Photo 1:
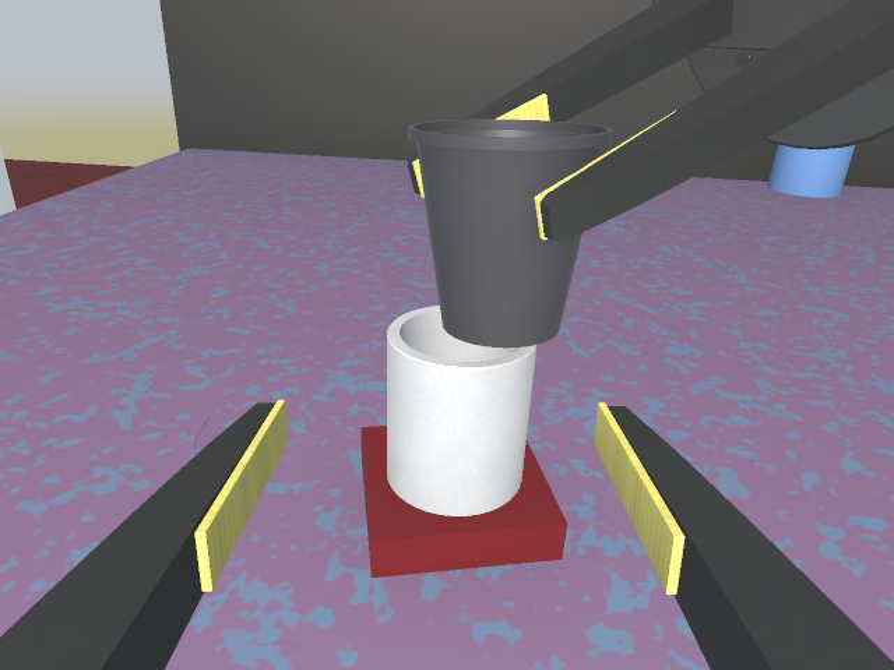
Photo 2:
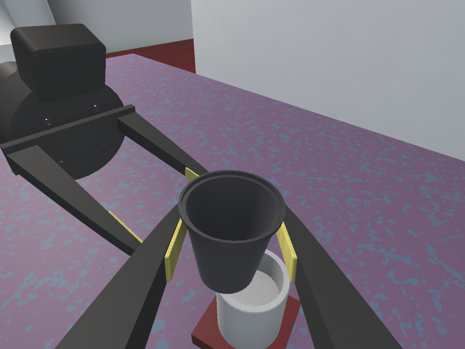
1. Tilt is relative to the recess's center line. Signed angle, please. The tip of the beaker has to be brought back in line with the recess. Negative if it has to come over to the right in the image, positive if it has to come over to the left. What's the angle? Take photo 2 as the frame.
-3°

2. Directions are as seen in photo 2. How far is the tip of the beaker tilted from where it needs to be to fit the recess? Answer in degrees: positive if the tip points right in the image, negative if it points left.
-3°

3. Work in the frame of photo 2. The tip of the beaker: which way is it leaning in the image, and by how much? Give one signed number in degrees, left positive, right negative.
3°

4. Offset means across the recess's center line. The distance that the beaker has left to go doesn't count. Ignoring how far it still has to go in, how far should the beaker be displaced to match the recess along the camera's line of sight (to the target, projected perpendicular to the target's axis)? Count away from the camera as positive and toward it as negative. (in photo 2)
+1.1 mm

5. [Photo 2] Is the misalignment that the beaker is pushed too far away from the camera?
No

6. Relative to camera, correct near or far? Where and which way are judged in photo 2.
Far

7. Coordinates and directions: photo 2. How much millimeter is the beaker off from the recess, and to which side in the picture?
12.2 mm to the left

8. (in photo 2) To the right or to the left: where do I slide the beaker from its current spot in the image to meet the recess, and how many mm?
To the right, 12.2 mm
